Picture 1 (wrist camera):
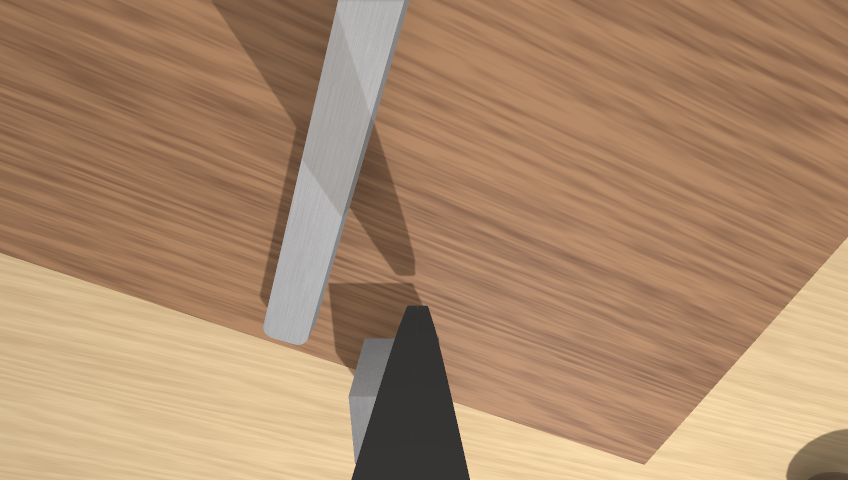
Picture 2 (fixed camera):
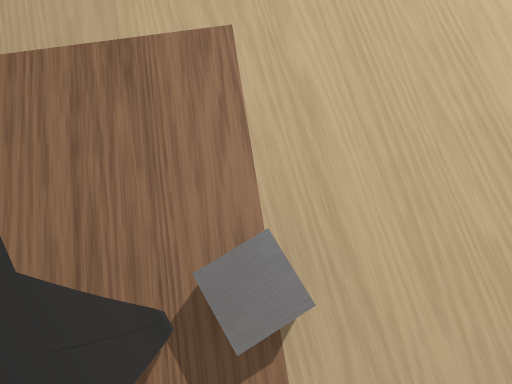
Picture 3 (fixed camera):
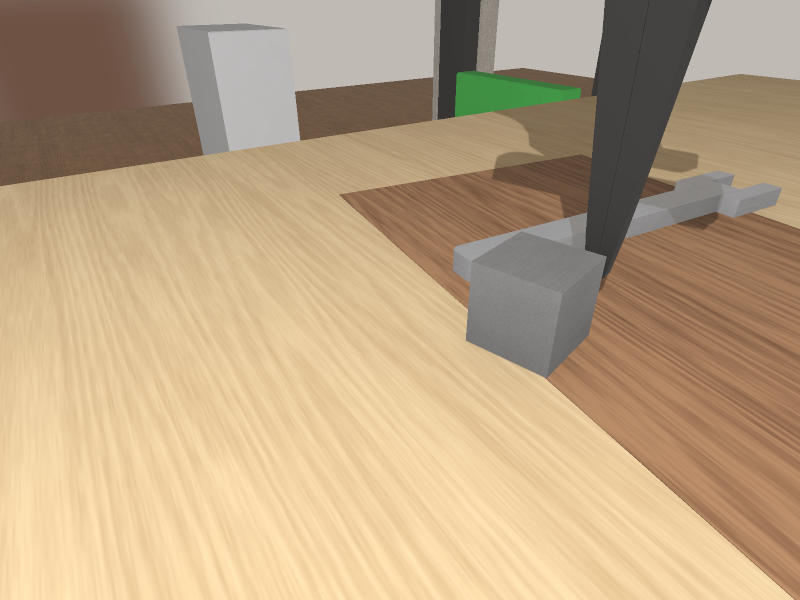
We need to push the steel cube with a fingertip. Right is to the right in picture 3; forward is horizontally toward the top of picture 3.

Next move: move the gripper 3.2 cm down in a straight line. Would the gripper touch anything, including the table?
Yes
